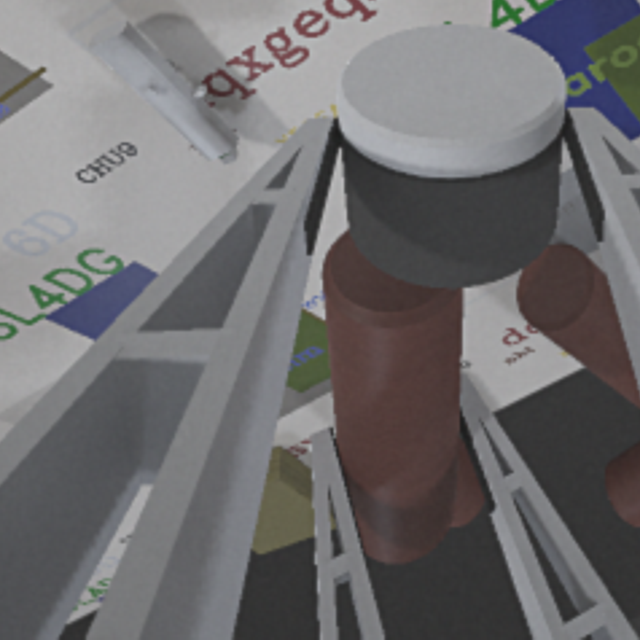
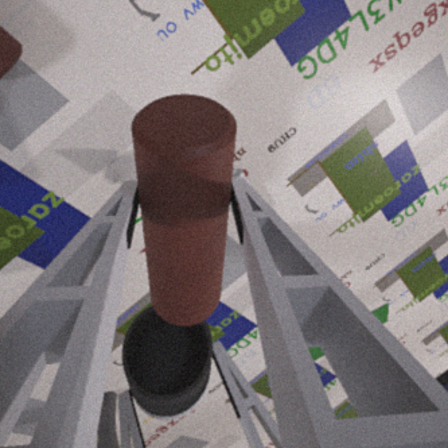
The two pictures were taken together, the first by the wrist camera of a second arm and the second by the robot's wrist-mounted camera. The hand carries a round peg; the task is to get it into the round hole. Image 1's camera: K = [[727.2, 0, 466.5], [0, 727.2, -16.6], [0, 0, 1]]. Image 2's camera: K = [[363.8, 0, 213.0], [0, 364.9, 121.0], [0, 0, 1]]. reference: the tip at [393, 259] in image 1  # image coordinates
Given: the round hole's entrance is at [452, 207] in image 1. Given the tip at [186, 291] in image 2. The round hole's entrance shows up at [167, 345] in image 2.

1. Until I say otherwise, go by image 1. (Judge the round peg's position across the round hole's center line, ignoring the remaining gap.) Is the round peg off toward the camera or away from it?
away
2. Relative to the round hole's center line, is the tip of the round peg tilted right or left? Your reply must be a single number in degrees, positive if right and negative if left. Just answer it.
1
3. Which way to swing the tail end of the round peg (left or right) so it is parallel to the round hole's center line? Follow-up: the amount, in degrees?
right, 1 deg
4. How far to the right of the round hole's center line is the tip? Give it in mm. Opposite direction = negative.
-12.4
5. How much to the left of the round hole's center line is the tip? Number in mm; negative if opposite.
12.4
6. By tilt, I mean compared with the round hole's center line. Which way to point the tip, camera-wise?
Away from the camera.
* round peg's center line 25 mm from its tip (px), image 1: [395, 336]
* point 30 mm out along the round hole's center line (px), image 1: [454, 320]
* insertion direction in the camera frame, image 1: [0.00, -0.91, -0.41]
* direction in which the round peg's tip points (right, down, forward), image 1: [0.03, -0.89, -0.45]
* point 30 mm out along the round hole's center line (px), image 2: [164, 315]
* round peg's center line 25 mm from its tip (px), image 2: [185, 257]
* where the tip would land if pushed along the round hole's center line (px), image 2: [186, 313]
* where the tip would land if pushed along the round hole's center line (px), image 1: [389, 178]
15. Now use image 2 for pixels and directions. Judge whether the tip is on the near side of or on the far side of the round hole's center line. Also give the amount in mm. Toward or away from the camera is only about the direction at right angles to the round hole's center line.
far side, 12.8 mm
